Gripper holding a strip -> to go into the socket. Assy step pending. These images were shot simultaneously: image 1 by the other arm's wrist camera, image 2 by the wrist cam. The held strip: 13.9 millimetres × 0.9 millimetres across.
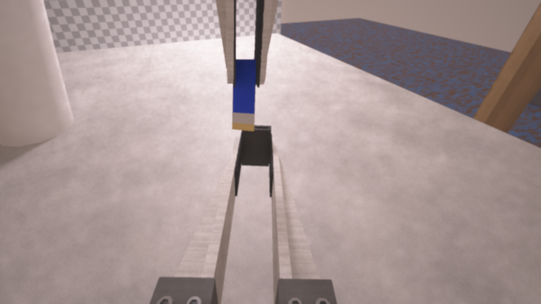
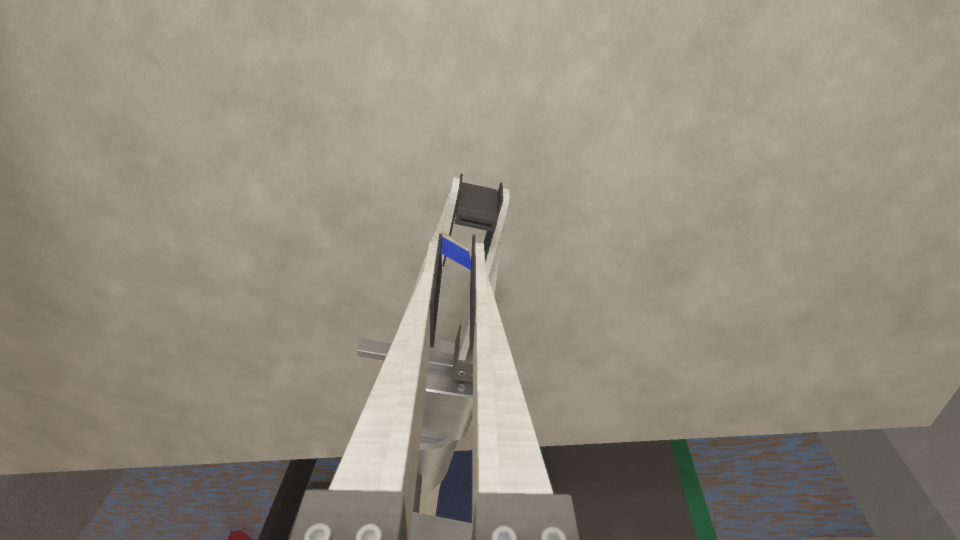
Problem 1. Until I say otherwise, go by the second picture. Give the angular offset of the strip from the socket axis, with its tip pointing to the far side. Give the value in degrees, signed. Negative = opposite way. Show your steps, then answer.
Tip at (454, 239)
30 mm back along its center line: (455, 254)
If it were straight, that would be at (449, 283)
The difference has a component of 24.3 px to the near side
At about 1.93 px/mm, that's 24.3 / 1.93 = 12.6 mm
Its rear end leans asin(12.6 / 30) = 25° that way, so its tip points to the far side
=> 25
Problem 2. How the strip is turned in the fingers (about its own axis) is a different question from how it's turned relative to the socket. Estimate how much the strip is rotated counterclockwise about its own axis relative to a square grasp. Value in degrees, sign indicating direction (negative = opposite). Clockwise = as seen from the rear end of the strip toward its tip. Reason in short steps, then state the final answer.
Across its tip, its midline runs from (441, 232) to (467, 247)
Square in the fingers, that would run from (439, 239) to (470, 240)
So it's rolled about 28° clockwise
=> -28
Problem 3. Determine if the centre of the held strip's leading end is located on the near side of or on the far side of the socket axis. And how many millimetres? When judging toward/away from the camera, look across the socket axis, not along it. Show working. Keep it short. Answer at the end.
The second picture: tip at (454, 239), socket at (476, 223)
The first picture: tip at (243, 130), socket at (256, 127)
Let g be the gap along the axis, d the offset away from the second picture's camera, and s the offset to the right in the second picture
s ≈ -8.8 mm
In the second picture it looks 8.1 mm out along the axis: 0.56 g + 0.83 d + 0.03 s = 8.1
In the first picture it looks -2.0 mm out along the axis: 0.86 g - 0.51 d + 0.05 s = -2.0
Solving: g = 3.0 mm, d = 8.1 mm
=> 8.1 mm to the far side
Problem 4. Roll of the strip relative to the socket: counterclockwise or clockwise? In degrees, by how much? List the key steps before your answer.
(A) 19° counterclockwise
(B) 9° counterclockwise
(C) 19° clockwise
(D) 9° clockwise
Across its tip, its midline runs from (441, 232) to (467, 247)
Matched to the socket, that would run from (439, 236) to (469, 242)
So it's rolled about 19° clockwise
=> C
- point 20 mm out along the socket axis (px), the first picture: (257, 97)
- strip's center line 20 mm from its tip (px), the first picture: (243, 95)
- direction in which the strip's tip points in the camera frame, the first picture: [-0.05, 0.98, 0.20]
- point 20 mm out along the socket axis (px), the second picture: (474, 250)
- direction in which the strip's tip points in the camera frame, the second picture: [-0.07, -0.26, 0.96]
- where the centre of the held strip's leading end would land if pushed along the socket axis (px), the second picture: (455, 235)
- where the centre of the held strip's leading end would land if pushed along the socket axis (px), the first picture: (243, 134)
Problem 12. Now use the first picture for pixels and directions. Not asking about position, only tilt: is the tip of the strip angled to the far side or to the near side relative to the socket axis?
near side
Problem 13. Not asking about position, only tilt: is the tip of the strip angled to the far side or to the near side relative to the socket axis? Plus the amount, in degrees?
25° to the near side
